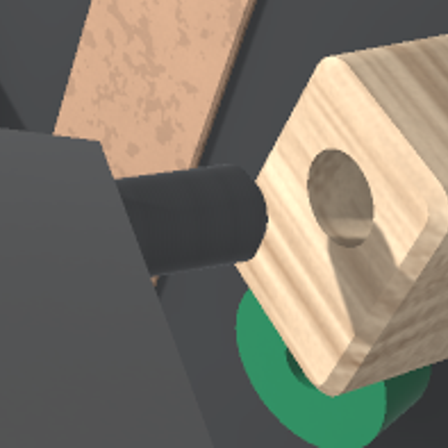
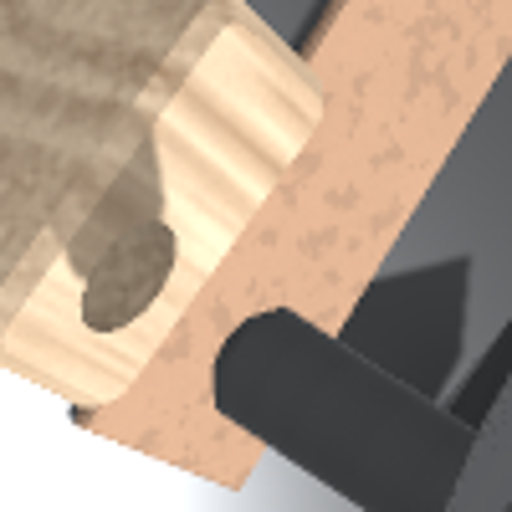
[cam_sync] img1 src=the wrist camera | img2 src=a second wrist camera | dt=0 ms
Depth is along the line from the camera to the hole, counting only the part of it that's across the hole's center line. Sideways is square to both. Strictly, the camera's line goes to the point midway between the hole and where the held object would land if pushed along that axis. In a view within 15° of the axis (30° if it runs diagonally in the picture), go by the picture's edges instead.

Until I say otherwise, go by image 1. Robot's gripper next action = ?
Tilt the grasped peg's rear end 4.4 degrees down in the image and 5.5 degrees toward the camera, pivoting on its tip. Move the grasped peg 1.1 mm down in the image and 1.2 mm toward the camera. Then guide it straight in.

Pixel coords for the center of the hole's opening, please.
(339, 197)

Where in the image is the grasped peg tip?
(250, 210)

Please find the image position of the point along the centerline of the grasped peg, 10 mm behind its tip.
(175, 221)

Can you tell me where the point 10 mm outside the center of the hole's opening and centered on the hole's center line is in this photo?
(274, 214)

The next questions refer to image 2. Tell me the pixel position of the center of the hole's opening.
(129, 277)

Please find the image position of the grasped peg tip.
(237, 349)

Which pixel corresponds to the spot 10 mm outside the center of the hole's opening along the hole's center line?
(209, 336)

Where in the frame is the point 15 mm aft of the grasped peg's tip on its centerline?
(374, 440)

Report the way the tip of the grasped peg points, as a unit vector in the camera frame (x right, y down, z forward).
[-0.81, -0.53, 0.25]

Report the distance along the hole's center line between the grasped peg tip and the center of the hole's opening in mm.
12.1 mm

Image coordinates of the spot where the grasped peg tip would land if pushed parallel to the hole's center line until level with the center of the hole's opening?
(140, 278)

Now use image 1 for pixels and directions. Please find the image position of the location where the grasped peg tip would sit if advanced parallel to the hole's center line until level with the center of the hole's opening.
(330, 190)

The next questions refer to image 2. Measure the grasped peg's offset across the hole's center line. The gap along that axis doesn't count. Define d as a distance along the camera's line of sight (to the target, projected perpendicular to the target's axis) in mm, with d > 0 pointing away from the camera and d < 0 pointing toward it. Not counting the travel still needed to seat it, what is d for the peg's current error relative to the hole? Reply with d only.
1.5
